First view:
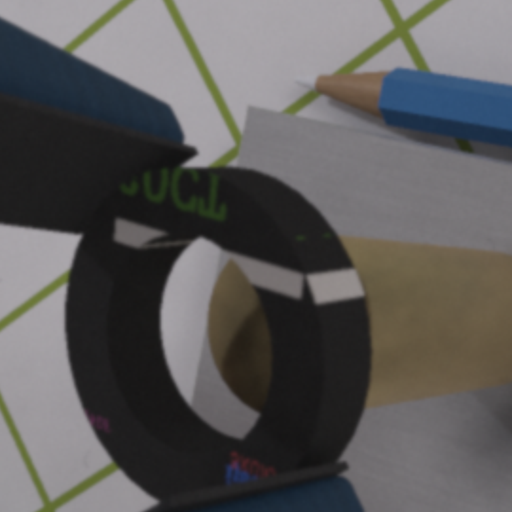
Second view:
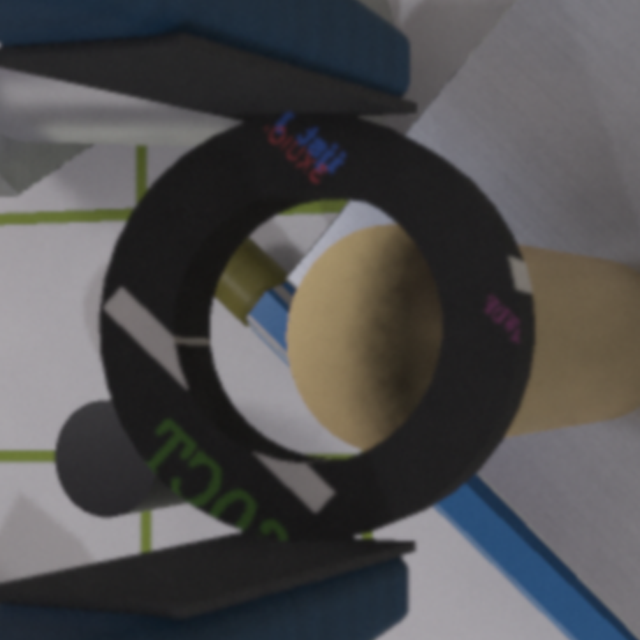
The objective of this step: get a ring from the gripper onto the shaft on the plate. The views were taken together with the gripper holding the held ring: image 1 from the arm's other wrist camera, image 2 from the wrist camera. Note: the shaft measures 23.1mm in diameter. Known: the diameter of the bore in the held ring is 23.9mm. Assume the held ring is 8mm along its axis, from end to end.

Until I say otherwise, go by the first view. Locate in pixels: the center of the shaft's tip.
(287, 325)
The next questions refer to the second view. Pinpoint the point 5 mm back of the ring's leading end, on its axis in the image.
(318, 327)
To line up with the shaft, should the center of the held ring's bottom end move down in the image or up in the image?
Down
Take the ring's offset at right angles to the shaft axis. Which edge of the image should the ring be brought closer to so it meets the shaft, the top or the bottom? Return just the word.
bottom
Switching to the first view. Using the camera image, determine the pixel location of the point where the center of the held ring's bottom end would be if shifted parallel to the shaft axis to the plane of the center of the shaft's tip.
(290, 333)
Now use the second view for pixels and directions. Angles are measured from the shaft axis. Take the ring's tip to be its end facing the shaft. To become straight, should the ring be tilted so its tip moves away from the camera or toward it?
It should be tilted so its tip moves toward the camera.
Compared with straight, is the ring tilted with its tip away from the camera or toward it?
It's tilted with its tip away from the camera.
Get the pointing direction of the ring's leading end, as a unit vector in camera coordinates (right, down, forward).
[0.08, 0.01, 1.00]
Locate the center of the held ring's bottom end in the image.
(335, 328)
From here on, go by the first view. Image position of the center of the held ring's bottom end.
(238, 335)
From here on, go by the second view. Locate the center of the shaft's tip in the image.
(390, 339)
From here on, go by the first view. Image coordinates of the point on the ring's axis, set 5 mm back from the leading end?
(206, 341)
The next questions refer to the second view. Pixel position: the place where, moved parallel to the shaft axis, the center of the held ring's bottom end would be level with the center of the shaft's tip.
(390, 329)
